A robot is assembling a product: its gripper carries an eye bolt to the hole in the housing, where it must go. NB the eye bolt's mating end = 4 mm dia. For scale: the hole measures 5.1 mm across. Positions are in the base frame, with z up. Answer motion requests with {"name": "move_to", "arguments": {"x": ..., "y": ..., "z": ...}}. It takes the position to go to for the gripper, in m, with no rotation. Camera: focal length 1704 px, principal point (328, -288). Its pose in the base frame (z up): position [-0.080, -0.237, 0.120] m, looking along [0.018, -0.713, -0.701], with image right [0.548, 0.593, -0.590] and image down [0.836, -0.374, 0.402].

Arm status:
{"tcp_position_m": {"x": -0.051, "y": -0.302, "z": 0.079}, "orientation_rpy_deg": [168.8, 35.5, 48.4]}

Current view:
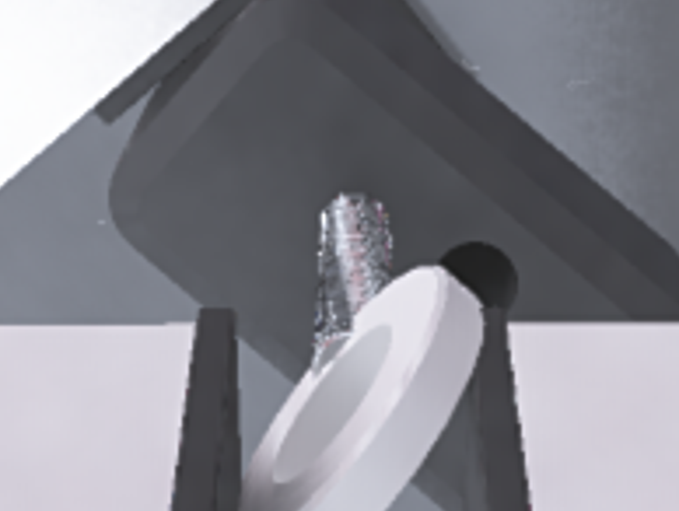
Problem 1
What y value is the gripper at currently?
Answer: -0.302

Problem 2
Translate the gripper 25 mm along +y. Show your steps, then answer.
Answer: Now at {"x": -0.051, "y": -0.302, "z": 0.079}
Move by {"x": 0.000, "y": 0.025, "z": 0.000}
x: -0.051 + 0.000 = -0.051
y: -0.302 + 0.025 = -0.277
z: 0.079 + 0.000 = 0.079
Answer: {"name": "move_to", "arguments": {"x": -0.051, "y": -0.277, "z": 0.079}}

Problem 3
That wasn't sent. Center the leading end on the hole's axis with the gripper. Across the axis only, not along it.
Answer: {"name": "move_to", "arguments": {"x": -0.044, "y": -0.299, "z": 0.076}}
